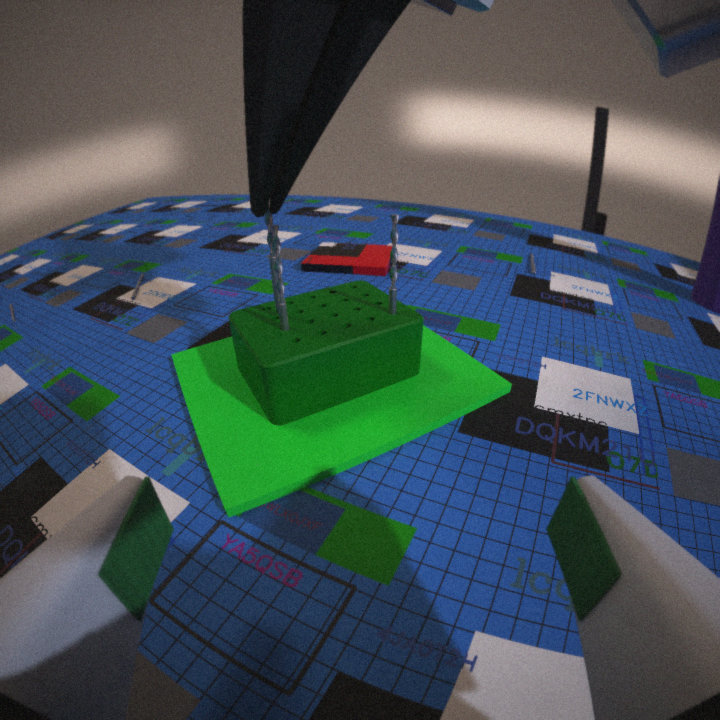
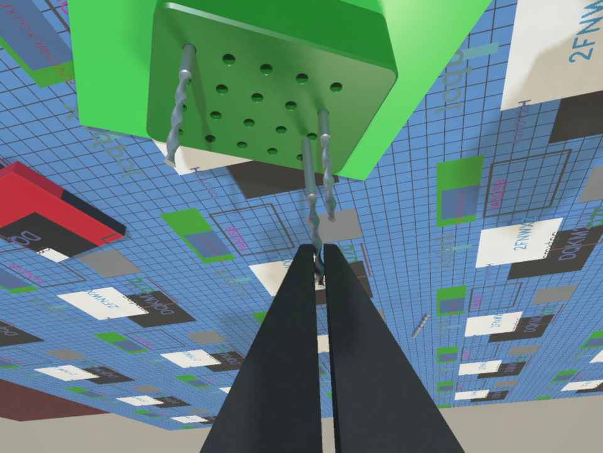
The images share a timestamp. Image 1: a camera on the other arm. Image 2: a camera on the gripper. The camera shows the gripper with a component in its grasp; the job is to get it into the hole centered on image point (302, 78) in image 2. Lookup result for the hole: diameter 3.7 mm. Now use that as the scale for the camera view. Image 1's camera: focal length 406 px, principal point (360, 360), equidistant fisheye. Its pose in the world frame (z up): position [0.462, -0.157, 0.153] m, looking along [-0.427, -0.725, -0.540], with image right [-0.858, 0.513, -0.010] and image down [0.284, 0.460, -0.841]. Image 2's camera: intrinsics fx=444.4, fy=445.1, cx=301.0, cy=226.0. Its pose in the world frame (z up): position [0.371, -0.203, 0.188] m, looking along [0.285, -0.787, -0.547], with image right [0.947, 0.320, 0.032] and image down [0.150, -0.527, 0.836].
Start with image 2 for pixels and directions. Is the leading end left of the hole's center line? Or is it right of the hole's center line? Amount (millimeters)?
0.2 mm right
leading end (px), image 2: (305, 140)
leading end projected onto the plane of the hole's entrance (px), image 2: (305, 135)
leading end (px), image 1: (280, 311)
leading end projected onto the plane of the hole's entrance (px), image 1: (280, 316)
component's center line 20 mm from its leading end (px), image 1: (274, 269)
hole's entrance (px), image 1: (321, 332)
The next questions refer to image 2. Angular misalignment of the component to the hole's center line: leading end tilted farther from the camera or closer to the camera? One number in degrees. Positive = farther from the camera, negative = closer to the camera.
1
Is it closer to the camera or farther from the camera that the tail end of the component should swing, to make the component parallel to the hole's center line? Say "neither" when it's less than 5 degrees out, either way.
neither
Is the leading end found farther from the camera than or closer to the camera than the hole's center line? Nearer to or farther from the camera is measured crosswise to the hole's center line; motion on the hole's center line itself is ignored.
farther
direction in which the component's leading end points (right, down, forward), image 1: [0.02, 0.82, 0.58]
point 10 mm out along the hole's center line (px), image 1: (320, 309)
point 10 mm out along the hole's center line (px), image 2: (303, 100)
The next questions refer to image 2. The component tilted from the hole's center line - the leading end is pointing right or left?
left
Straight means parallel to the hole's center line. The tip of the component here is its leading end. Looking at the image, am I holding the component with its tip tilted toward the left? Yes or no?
Yes
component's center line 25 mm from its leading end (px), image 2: (311, 195)
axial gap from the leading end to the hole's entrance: 2.3 mm
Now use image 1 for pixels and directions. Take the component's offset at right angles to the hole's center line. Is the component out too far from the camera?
Yes
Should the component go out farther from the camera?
No
